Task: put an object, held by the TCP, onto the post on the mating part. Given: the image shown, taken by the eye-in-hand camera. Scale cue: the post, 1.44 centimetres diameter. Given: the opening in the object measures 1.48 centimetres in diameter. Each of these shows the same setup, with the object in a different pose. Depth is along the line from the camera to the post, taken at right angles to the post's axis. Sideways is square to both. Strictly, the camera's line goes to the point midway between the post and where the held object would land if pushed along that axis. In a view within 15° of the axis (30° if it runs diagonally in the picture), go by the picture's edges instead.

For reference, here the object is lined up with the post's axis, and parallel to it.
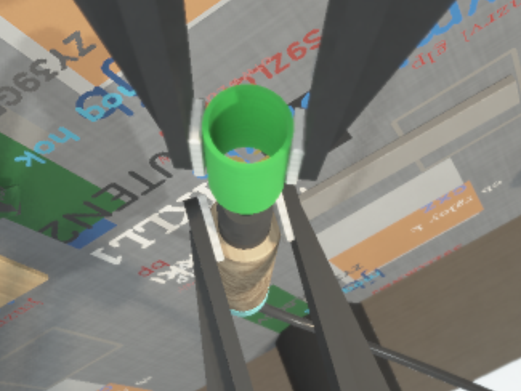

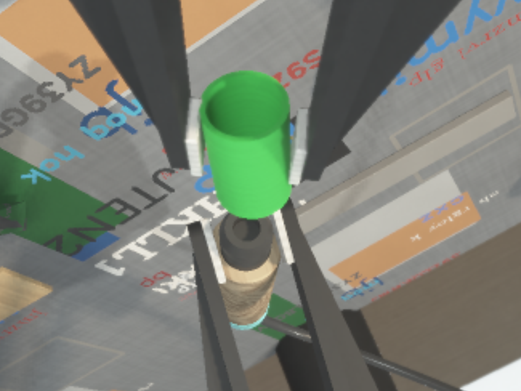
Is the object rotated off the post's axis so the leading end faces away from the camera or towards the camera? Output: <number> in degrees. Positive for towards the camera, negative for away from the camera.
13.1
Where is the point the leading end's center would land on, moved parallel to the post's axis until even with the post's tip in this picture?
(251, 219)

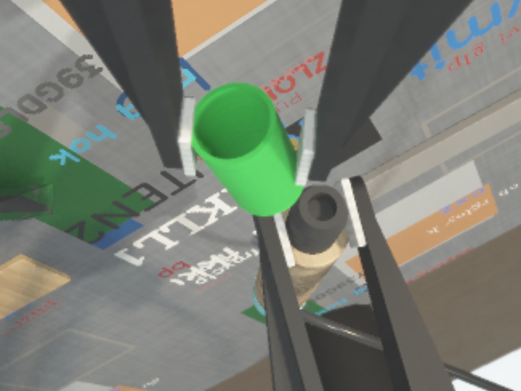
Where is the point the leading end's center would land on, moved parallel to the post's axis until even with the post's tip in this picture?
(264, 196)

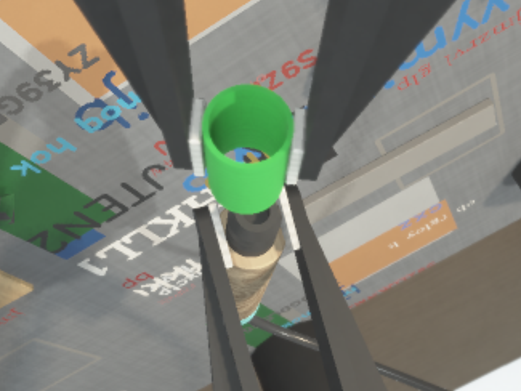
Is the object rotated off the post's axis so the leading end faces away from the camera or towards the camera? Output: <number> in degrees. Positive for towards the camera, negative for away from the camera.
-2.2
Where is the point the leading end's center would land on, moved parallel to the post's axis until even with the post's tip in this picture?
(239, 213)

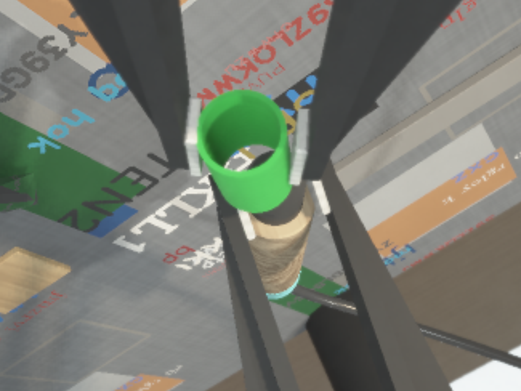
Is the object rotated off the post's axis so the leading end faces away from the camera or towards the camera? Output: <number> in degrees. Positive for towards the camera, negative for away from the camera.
-2.5
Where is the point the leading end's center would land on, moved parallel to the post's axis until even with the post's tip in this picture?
(255, 178)

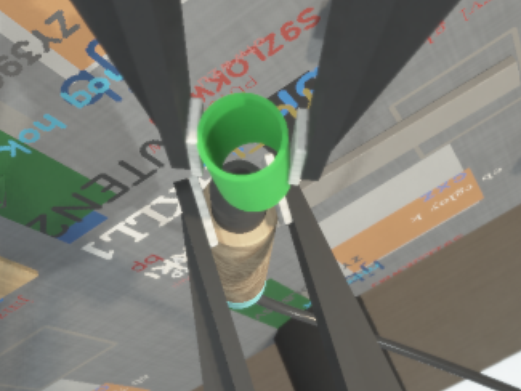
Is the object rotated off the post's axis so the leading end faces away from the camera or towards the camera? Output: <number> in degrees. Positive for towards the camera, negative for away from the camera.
-6.2
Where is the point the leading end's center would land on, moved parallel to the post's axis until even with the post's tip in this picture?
(253, 184)

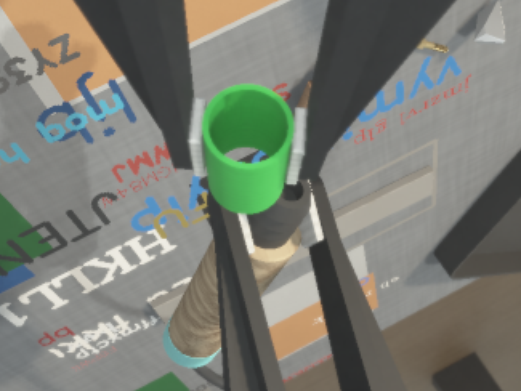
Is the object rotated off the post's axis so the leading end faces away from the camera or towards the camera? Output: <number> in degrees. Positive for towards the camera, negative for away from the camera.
-17.6
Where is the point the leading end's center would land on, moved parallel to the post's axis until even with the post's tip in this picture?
(239, 190)

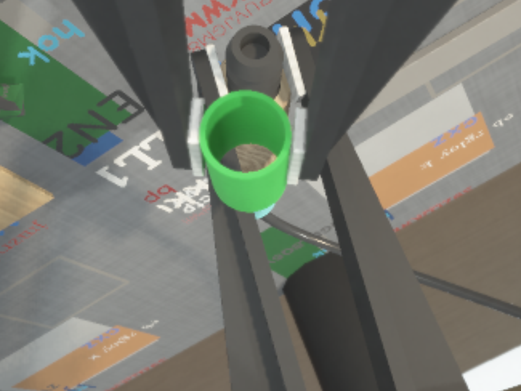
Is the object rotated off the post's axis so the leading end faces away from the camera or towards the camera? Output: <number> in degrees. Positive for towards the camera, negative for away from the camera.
-4.0
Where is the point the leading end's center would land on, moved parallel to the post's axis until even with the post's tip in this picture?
(249, 179)
